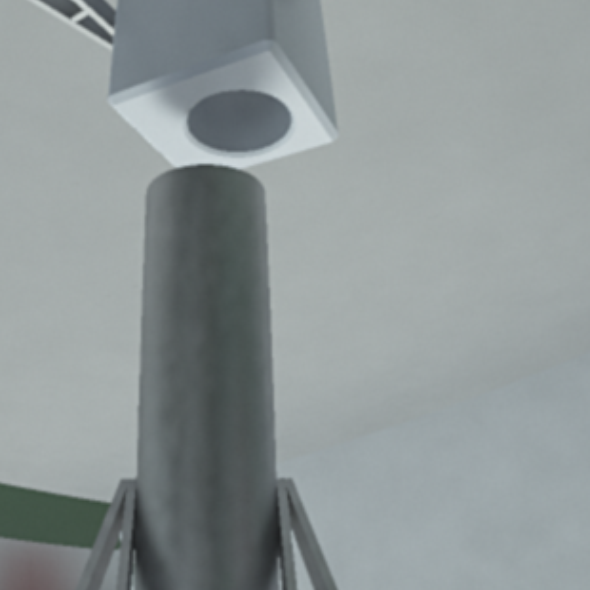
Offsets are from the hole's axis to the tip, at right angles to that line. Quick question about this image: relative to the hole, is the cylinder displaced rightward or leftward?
It's displaced leftward.
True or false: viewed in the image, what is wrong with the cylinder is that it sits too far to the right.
False
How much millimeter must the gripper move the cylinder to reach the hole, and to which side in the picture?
8.5 mm to the right
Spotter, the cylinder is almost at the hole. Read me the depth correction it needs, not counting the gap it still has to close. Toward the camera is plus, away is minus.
-11.0 mm
